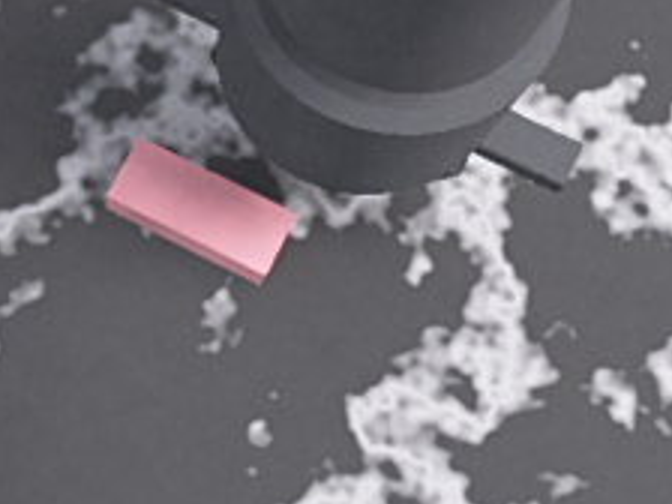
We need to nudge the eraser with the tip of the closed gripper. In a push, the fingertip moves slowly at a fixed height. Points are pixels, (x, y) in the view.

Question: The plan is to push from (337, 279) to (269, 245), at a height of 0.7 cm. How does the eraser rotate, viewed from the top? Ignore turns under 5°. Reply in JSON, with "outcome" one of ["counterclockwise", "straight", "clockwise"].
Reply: {"outcome": "straight"}

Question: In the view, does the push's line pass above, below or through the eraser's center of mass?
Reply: Through it

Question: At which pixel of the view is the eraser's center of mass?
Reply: (200, 211)

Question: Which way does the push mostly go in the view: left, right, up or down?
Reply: left
